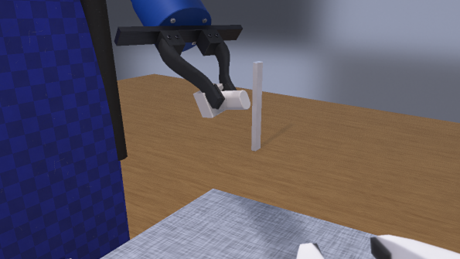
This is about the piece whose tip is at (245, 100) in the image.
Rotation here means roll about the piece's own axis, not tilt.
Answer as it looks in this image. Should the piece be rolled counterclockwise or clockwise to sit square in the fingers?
clockwise
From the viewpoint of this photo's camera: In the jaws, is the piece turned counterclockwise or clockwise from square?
counterclockwise
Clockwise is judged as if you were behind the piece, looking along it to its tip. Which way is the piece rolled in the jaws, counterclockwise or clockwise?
clockwise
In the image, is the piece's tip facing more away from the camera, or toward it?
toward
